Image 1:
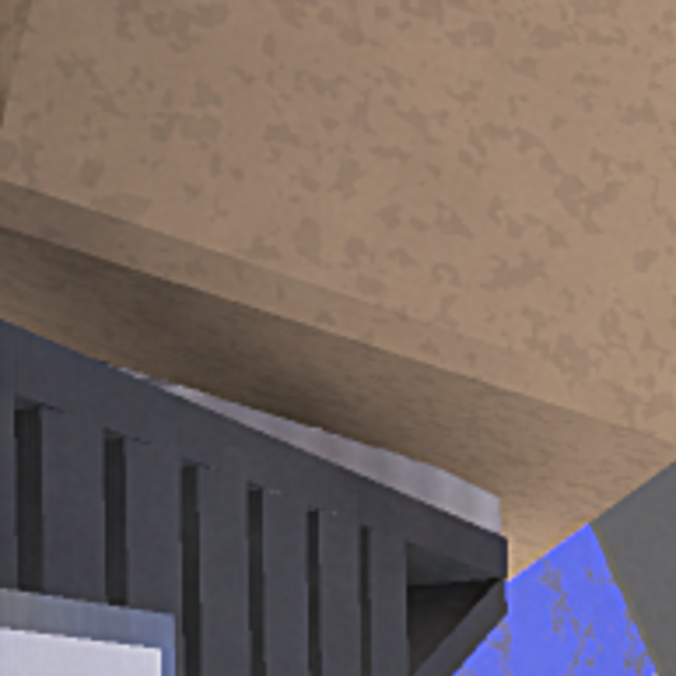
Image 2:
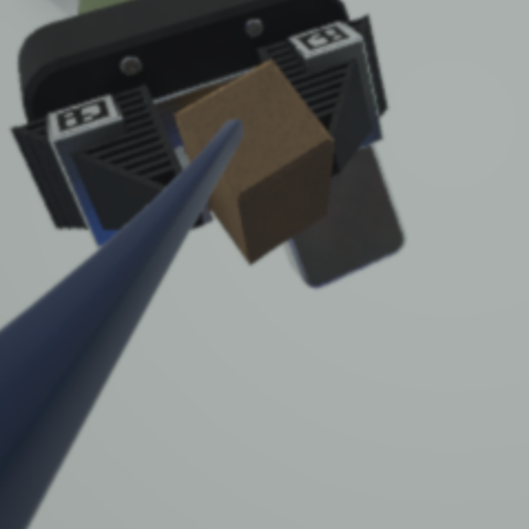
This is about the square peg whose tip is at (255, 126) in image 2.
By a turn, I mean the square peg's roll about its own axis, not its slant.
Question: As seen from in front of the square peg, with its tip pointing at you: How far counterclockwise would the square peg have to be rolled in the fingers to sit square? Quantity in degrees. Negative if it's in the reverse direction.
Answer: -11.8
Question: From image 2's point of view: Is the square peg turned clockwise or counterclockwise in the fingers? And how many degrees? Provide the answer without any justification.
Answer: counterclockwise, 11.8°
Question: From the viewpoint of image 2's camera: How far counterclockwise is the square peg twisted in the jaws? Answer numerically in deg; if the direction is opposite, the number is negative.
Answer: 11.8
